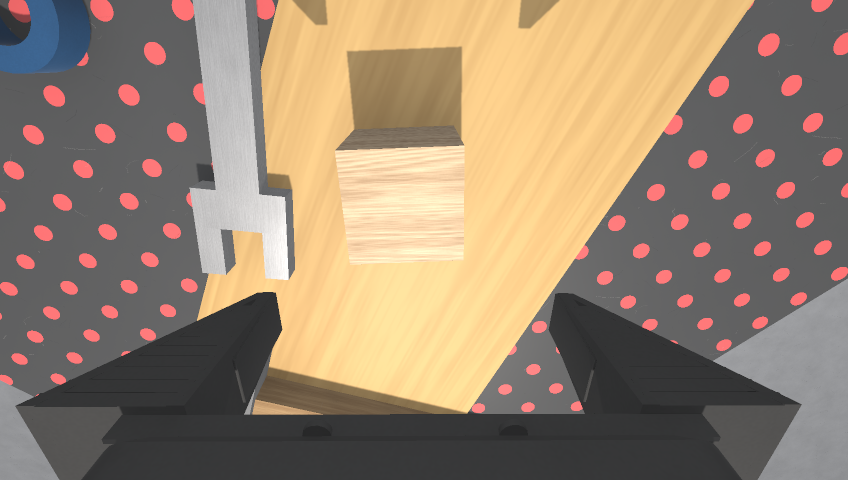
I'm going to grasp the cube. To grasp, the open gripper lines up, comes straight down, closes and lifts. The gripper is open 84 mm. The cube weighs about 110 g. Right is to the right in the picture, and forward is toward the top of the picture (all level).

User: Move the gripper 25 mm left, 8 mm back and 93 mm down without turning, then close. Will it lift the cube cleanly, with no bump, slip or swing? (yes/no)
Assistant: no
